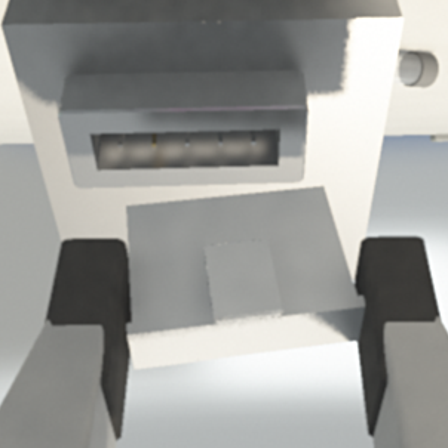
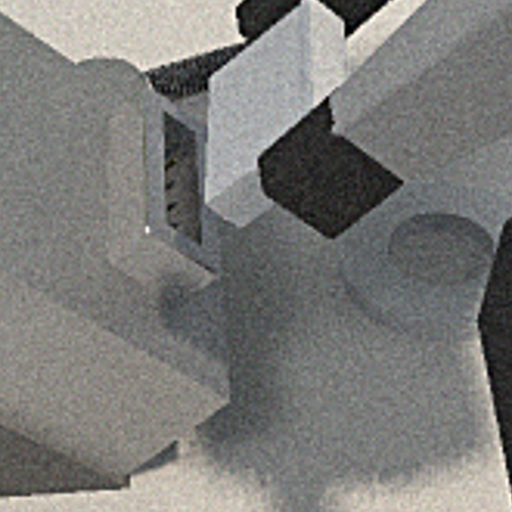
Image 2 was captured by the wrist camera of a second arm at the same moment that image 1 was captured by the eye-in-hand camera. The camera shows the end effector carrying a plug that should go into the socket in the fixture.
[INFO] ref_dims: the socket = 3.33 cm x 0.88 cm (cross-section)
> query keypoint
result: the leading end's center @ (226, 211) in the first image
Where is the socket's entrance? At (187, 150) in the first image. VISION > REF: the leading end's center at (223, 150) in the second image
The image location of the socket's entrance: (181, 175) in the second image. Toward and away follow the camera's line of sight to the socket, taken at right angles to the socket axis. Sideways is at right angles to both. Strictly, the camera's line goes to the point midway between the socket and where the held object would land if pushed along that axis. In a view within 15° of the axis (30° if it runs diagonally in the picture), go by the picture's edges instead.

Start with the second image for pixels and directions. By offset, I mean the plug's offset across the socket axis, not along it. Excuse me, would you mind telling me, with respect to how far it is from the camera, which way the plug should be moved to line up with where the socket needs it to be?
Farther from the camera
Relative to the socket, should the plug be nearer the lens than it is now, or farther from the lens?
Farther
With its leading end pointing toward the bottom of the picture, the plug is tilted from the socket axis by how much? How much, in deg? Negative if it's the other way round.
-3
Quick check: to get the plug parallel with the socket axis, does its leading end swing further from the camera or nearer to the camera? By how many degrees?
5° nearer
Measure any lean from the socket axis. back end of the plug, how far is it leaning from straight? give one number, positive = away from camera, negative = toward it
-5°
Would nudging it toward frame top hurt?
No
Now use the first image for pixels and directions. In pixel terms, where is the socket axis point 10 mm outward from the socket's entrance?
(186, 189)
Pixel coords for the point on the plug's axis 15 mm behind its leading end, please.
(238, 280)
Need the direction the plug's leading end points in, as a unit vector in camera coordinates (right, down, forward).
[-0.15, -0.74, 0.65]
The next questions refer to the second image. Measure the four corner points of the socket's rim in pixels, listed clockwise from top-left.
(162, 109), (195, 132), (202, 246), (166, 223)
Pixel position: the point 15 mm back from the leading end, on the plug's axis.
(283, 106)
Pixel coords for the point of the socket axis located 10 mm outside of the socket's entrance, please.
(218, 144)
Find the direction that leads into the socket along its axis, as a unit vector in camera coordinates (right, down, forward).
[-0.68, 0.56, 0.48]
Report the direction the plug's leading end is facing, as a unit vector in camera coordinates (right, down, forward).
[-0.68, 0.49, 0.55]
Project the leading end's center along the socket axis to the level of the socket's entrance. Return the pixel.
(173, 193)
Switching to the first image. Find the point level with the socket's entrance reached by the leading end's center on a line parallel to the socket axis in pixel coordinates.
(225, 158)
